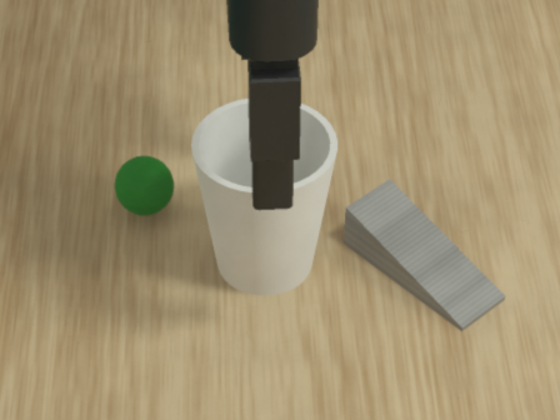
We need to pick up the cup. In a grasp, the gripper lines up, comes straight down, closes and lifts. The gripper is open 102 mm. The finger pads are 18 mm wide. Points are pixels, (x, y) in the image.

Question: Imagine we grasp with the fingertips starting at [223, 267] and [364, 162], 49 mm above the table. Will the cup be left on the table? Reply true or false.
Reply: false
